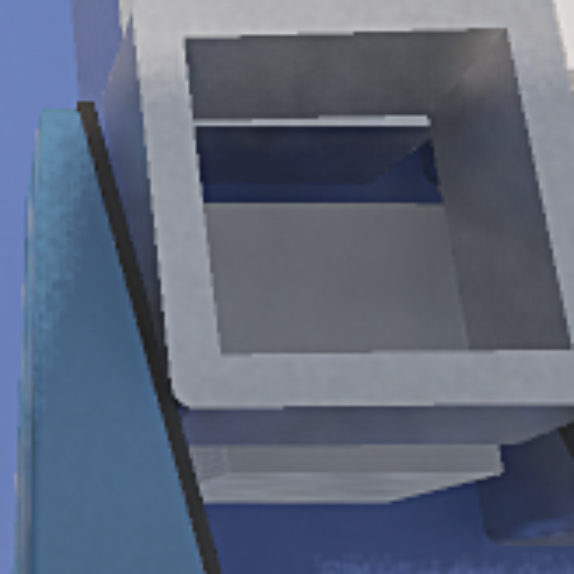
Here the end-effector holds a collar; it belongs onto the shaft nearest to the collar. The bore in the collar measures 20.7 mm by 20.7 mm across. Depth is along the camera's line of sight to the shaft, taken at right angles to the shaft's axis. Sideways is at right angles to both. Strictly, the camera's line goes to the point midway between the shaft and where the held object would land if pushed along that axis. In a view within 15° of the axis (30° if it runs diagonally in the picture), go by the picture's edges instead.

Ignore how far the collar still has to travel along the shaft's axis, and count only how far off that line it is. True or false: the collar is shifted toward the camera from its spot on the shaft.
True

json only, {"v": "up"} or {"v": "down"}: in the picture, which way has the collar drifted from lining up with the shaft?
{"v": "up"}

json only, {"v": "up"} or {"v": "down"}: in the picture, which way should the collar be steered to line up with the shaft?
{"v": "down"}

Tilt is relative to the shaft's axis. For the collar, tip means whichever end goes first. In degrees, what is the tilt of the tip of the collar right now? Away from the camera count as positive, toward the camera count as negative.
+5°

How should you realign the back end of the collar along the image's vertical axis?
Tilt it down

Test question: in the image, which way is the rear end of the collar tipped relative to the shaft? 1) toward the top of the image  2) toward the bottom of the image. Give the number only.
1
